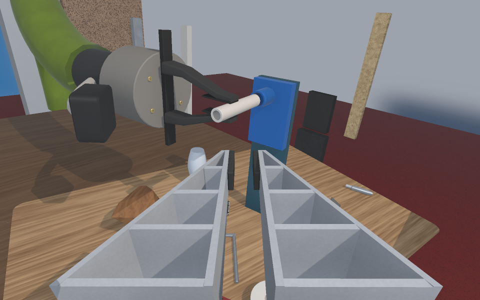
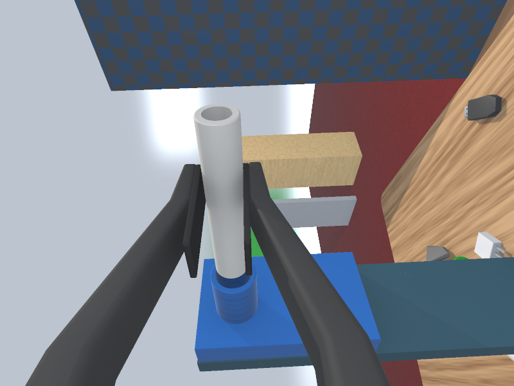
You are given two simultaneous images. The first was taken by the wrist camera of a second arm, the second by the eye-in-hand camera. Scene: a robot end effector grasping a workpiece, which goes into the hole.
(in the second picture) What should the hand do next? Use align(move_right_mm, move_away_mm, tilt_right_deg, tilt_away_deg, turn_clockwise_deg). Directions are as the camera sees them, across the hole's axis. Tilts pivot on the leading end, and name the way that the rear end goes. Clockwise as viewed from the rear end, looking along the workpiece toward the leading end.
align(0.3, 0.0, -1, 0, 0)
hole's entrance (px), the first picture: [257, 99]
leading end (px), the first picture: [254, 100]
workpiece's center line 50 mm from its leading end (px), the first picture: [228, 110]
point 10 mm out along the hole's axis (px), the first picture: [252, 101]
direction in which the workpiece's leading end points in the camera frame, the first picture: [0.53, -0.34, 0.78]
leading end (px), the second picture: [231, 265]
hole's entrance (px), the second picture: [233, 273]
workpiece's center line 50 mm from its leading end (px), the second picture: [222, 167]
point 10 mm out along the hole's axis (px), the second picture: [231, 258]
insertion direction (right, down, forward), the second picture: [0.02, 0.76, 0.65]
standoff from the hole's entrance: 6 mm
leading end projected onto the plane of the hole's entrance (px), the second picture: [232, 273]
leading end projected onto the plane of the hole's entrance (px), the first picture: [257, 99]
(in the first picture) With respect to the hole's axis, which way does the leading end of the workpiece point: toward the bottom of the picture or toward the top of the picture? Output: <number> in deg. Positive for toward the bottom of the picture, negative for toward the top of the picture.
-1
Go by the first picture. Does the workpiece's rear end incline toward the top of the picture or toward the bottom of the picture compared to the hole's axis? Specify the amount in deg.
down, 1°
